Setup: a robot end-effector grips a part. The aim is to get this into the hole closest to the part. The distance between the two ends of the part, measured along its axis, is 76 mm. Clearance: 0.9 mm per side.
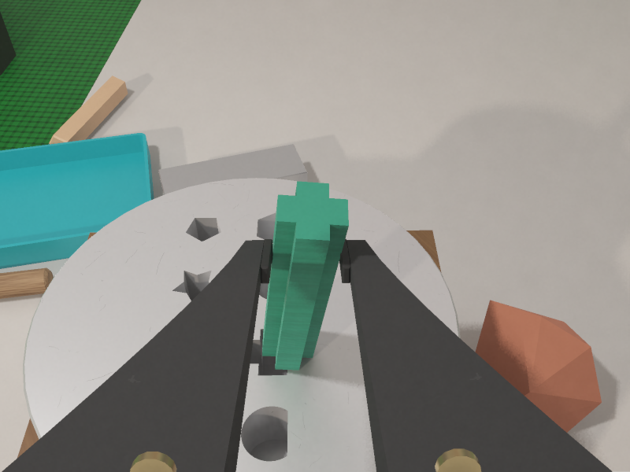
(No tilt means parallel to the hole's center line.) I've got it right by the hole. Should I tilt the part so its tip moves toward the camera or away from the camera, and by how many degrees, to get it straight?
Tip toward the camera, 10.2°

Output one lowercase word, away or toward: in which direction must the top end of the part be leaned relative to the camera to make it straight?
away

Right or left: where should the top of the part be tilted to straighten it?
left

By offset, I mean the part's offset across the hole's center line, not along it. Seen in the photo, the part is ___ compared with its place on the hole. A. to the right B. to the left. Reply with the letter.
A

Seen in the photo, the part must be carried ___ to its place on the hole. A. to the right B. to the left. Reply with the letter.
B
